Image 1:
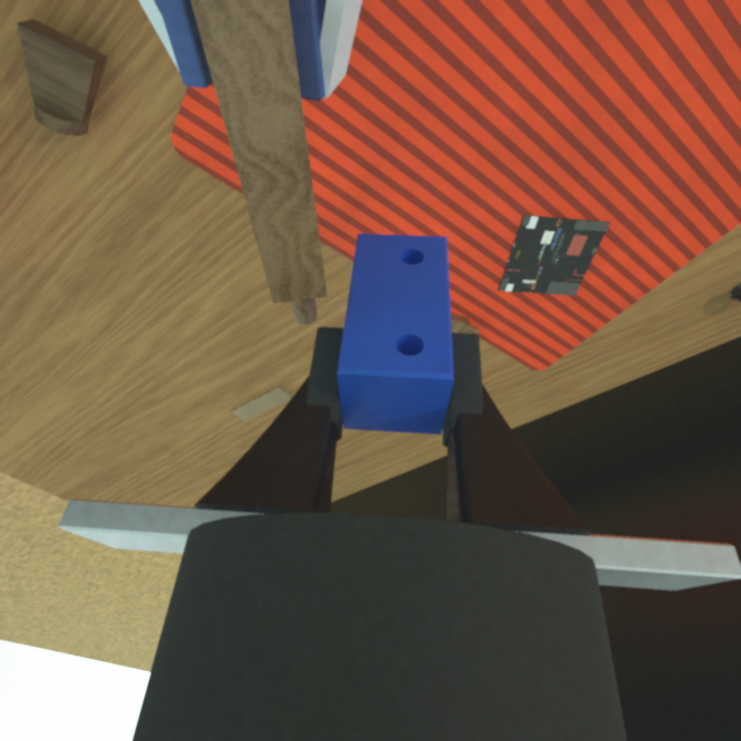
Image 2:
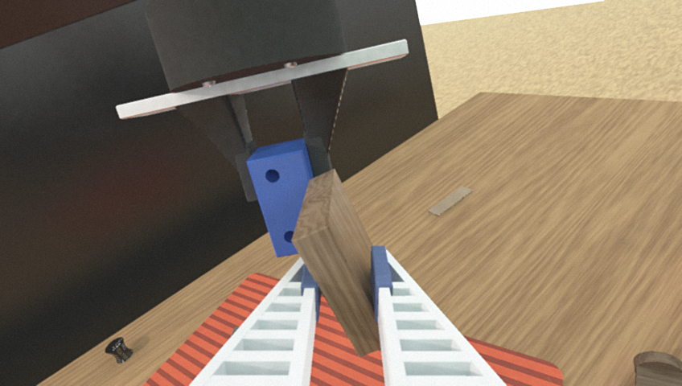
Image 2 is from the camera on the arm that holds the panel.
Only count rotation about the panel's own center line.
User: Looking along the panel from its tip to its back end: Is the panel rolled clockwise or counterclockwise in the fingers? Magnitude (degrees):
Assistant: clockwise, 25°
